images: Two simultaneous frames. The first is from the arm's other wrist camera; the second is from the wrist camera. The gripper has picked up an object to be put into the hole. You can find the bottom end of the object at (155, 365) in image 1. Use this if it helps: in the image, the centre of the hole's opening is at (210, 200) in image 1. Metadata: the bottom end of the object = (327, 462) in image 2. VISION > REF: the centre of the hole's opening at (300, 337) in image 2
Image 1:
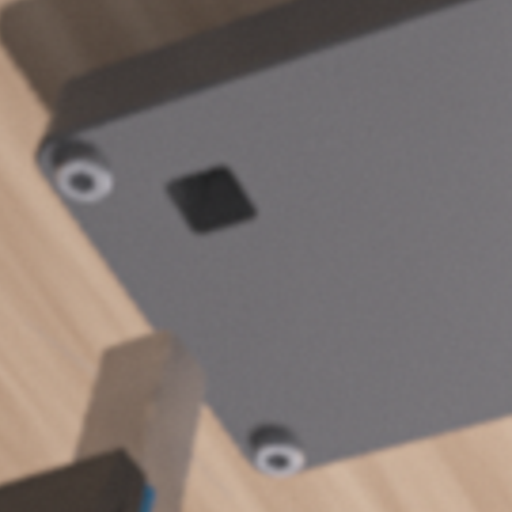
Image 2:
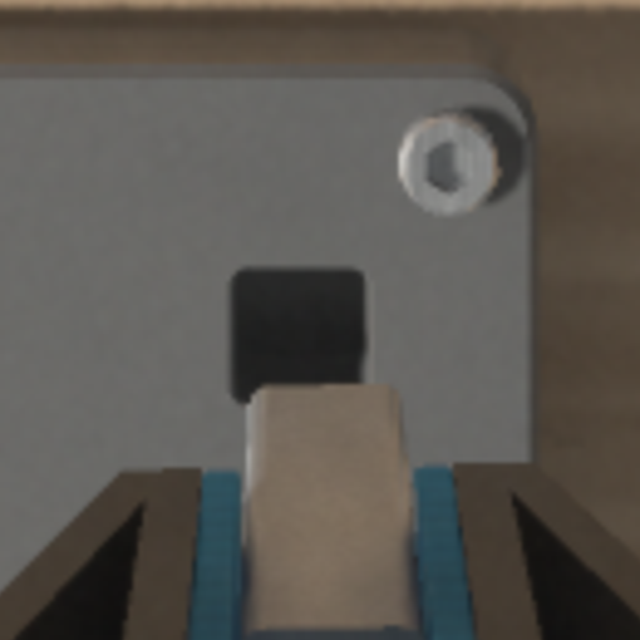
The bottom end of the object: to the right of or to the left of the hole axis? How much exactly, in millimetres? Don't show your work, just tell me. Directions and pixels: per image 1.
2 mm left
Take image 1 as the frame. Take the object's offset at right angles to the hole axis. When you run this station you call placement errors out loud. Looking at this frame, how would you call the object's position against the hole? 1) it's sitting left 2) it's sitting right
1
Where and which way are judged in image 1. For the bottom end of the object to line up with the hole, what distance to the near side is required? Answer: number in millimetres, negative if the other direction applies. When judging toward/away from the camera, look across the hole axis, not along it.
0
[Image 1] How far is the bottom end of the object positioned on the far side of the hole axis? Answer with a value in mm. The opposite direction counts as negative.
0
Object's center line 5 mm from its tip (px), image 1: (144, 410)
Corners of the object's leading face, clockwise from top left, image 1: (97, 349), (170, 326), (211, 382), (140, 404)
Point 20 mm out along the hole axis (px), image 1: (177, 348)
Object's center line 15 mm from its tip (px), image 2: (330, 582)
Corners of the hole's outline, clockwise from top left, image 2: (231, 268), (368, 268), (368, 406), (231, 405)
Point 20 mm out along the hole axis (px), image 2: (300, 463)
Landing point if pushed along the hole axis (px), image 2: (323, 318)
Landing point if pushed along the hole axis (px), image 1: (195, 194)
